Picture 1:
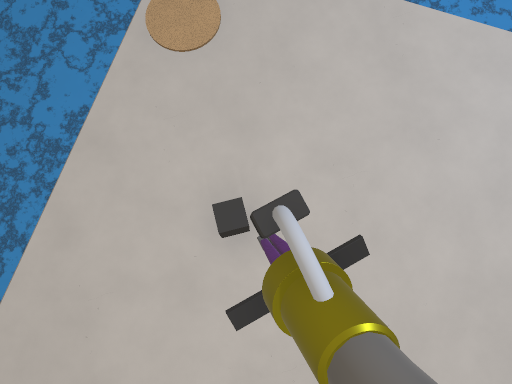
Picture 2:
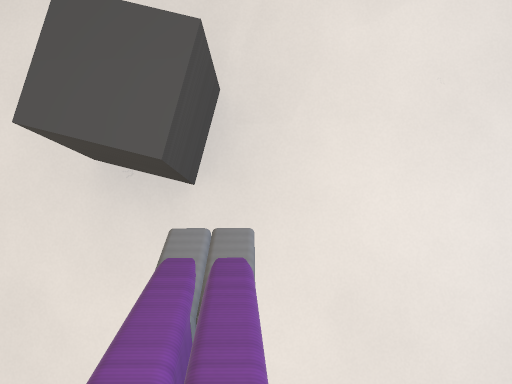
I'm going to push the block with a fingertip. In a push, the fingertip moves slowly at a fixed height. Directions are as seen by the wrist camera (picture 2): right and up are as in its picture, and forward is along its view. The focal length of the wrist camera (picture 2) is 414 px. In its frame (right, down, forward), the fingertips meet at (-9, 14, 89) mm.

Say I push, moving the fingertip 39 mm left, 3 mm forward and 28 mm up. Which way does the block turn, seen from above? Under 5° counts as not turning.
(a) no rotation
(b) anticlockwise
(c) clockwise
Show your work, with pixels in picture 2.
The push goes from (213, 259) to (40, 130).
In picture 2, it goes mostly left.
The center of mass is at (137, 102). Projected to the push's height, it's at (119, 83).
The push's line passes below the center of mass.
Pushing left, below the center of mass, turns it clockwise.
Answer: c

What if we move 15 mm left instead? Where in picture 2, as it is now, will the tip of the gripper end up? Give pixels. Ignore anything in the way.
(143, 260)

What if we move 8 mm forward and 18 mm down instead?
(217, 332)

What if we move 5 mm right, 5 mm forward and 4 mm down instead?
(238, 272)

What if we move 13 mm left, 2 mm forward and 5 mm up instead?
(156, 236)

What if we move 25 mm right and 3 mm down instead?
(328, 273)
